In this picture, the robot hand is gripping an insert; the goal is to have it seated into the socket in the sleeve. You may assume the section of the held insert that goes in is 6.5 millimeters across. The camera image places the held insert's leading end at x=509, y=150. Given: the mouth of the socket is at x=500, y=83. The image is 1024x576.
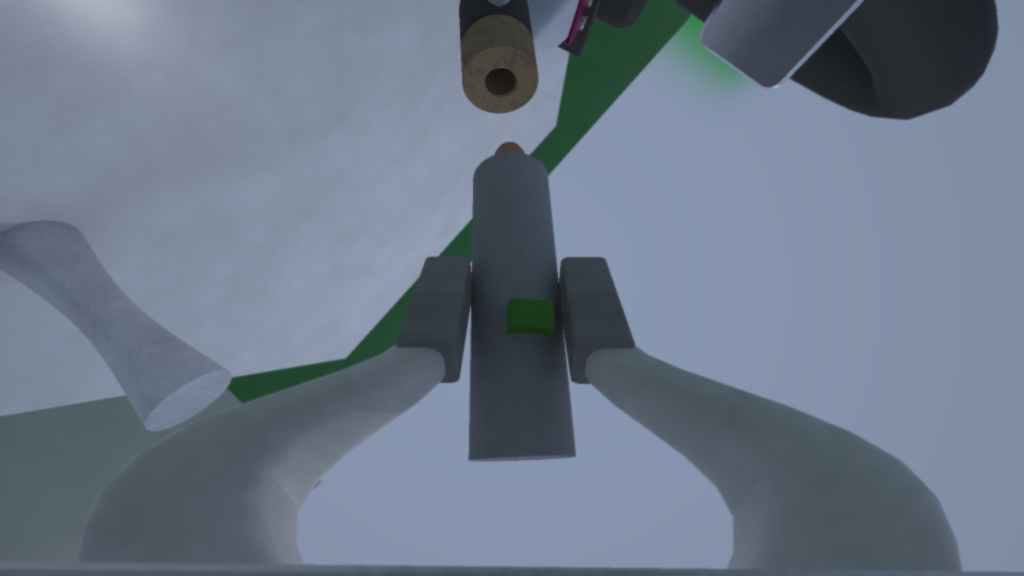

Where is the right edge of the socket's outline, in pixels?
x=516, y=81
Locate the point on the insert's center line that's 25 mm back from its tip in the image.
x=513, y=249
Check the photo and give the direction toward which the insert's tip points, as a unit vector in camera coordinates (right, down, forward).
[-0.03, -0.89, 0.45]
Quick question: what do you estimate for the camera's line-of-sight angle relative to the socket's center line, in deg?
40
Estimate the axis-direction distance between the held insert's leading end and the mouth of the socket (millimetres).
14.2
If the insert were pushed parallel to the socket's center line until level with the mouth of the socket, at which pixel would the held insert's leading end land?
x=504, y=101
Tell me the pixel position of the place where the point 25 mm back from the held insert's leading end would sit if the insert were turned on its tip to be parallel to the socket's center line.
x=519, y=255
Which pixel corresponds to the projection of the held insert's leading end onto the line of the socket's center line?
x=505, y=134
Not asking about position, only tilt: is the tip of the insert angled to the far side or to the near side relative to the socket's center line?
Far side
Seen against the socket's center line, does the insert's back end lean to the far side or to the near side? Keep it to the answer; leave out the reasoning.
Near side
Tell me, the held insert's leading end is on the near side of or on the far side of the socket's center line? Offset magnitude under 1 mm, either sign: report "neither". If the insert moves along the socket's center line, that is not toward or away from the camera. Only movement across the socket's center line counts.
Far side
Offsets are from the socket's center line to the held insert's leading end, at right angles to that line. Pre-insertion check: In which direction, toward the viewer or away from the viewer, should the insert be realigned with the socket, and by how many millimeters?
Toward the viewer, 4.8 mm
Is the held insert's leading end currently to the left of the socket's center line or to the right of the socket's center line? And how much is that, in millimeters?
0.5 mm right
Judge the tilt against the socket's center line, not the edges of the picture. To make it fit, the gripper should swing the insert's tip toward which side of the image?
Left
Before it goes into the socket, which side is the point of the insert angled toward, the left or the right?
It's angled toward the right.
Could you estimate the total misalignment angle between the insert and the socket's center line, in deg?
6
